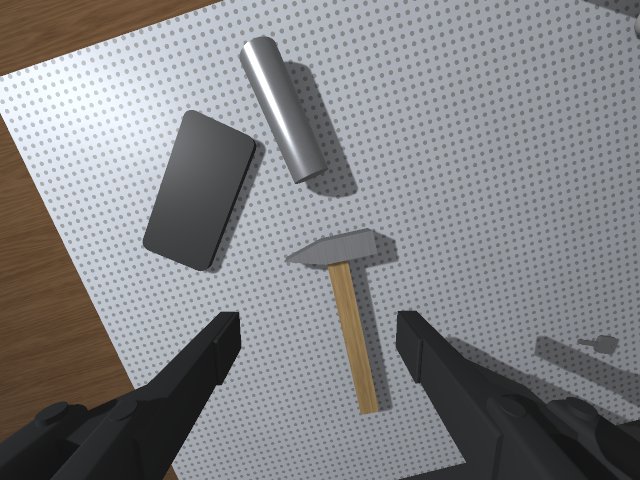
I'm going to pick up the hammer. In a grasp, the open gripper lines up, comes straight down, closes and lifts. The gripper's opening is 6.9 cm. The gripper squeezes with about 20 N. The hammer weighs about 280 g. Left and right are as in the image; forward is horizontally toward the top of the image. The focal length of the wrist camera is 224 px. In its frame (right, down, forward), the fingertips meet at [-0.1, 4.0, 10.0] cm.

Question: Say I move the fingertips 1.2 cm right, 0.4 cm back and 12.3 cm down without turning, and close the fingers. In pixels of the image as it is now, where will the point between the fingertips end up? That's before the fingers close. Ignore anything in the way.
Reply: [330, 264]

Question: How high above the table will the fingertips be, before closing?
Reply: 0.7 cm

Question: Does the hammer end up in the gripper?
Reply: No.
